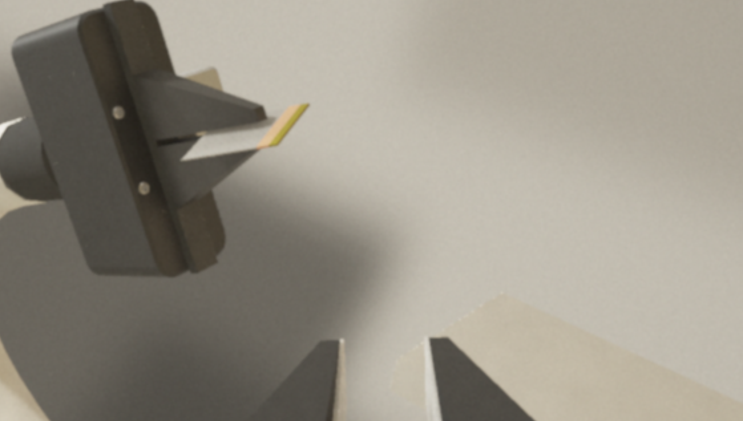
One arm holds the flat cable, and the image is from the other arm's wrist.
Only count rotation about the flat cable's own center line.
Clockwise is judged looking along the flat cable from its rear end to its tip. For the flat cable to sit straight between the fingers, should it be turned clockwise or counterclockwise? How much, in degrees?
20° counterclockwise
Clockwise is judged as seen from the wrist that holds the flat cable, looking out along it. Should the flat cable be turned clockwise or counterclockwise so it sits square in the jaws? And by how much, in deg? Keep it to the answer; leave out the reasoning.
20° counterclockwise
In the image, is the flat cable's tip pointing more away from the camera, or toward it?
toward
